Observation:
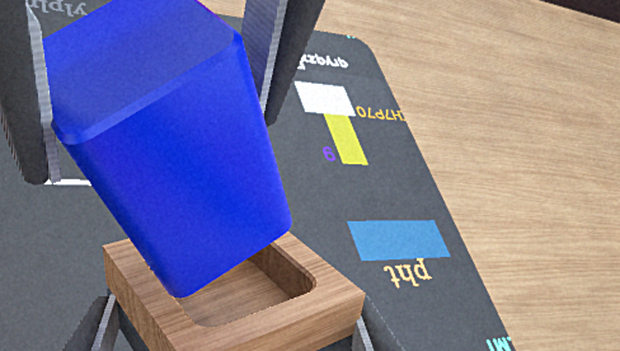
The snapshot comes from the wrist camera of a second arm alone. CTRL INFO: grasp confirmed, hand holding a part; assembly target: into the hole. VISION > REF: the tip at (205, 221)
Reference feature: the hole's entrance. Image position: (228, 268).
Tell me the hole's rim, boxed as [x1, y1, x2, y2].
[140, 222, 321, 329]

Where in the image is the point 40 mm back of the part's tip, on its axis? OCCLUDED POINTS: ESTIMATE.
(139, 87)

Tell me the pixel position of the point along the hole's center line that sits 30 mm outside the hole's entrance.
(234, 157)

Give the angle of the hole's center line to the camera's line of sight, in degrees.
54 deg

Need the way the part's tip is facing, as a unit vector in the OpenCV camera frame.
[0.25, 0.57, 0.78]

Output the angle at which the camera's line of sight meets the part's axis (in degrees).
41 deg

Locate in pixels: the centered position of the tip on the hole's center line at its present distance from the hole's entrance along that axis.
(230, 222)

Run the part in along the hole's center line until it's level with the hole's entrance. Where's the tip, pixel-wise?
(204, 267)

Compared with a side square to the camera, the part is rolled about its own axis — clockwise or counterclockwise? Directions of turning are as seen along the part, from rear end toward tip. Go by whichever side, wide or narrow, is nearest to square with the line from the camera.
counterclockwise

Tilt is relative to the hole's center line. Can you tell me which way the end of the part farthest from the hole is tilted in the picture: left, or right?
Left

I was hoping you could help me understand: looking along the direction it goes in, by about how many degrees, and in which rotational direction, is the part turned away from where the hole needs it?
3° clockwise

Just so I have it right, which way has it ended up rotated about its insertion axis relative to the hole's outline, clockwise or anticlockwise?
Clockwise

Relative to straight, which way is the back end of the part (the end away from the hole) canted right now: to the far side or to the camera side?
Camera side

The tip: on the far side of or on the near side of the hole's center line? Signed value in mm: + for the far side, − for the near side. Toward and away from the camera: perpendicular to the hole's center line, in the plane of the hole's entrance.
0.1
